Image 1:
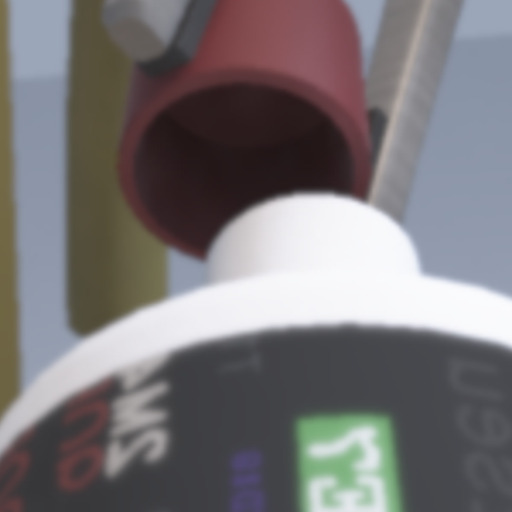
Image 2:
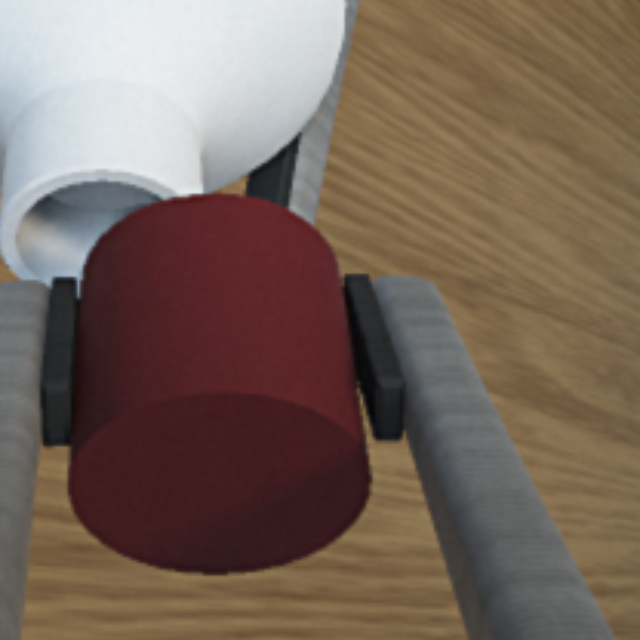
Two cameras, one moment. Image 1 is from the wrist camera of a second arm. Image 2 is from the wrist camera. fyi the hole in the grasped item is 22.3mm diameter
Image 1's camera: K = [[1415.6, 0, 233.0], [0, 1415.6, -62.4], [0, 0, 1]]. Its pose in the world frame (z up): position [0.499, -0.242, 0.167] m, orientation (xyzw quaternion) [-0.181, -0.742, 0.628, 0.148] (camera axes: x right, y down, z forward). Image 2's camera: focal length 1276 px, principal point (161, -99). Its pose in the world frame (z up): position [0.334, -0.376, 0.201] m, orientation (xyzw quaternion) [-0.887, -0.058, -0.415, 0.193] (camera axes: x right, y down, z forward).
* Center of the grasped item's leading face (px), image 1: (243, 173)
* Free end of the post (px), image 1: (310, 276)
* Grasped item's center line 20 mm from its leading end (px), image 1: (248, 60)
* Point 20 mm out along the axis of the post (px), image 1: (302, 151)
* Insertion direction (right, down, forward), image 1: [0.00, 0.49, -0.87]
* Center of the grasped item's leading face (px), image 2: (210, 284)
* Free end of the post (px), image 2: (101, 241)
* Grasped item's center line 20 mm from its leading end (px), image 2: (218, 469)
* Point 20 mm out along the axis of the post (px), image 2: (98, 416)
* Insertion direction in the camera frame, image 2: [-0.02, -0.56, 0.83]
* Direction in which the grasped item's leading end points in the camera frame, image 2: [0.00, -0.53, 0.85]
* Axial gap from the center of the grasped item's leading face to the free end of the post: 5.6 mm
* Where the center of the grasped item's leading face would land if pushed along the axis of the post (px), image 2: (207, 240)
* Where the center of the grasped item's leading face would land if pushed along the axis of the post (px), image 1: (244, 210)
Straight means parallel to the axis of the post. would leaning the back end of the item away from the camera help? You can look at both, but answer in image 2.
yes
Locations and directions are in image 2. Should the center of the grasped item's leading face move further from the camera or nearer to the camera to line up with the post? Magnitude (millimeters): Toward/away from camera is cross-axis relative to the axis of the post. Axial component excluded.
Nearer, 0.3 mm
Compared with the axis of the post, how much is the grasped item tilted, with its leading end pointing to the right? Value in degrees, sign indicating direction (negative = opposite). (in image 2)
1
